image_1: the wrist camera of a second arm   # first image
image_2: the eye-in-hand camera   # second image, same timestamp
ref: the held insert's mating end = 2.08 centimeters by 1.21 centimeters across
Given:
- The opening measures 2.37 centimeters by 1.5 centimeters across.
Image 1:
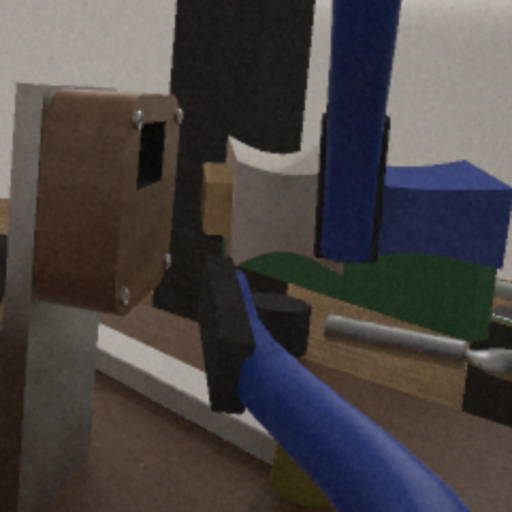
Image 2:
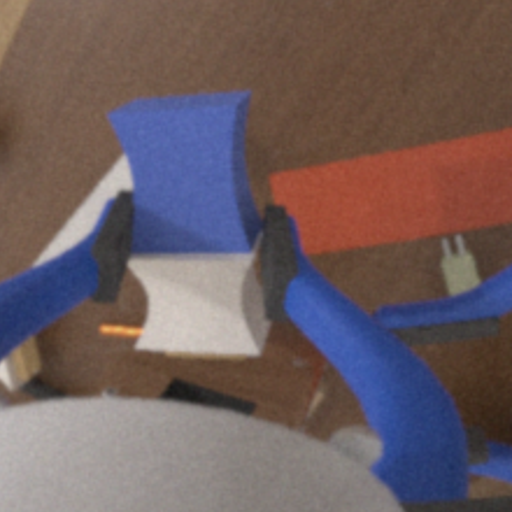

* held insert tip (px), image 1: (203, 196)
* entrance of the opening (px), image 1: (151, 153)
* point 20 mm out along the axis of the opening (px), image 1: (236, 162)
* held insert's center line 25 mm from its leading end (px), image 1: (311, 202)
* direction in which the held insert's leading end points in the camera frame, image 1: [-0.99, -0.05, 0.11]
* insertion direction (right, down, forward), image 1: [-0.94, -0.10, 0.32]
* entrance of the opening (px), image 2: (205, 406)
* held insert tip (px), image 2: (210, 345)
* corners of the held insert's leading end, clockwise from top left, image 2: (180, 332), (252, 335), (244, 359), (167, 355)
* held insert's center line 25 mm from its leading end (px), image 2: (200, 258)
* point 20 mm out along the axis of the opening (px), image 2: (215, 343)
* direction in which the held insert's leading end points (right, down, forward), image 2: [0.12, 0.97, 0.21]
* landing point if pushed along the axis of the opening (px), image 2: (204, 382)
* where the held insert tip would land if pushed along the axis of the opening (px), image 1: (152, 190)
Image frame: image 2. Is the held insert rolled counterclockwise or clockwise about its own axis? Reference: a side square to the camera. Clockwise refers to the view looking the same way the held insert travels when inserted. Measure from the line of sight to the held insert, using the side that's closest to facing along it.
clockwise
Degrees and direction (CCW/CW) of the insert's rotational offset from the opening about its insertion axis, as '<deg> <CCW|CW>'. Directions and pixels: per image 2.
7 CCW
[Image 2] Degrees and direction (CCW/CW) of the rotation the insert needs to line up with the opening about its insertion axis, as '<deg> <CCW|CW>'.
7 CW
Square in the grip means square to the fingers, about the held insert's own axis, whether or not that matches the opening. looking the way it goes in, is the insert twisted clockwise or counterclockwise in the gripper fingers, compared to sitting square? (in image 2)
clockwise
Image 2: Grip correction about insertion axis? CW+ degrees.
-12°
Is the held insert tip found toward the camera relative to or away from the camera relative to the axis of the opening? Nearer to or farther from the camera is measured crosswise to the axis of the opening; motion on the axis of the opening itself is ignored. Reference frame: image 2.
away
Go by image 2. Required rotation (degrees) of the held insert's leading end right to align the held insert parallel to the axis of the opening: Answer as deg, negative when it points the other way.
-13
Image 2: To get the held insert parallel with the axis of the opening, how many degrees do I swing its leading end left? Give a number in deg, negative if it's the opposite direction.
13
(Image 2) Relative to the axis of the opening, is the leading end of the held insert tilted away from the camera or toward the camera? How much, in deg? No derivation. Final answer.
2° toward
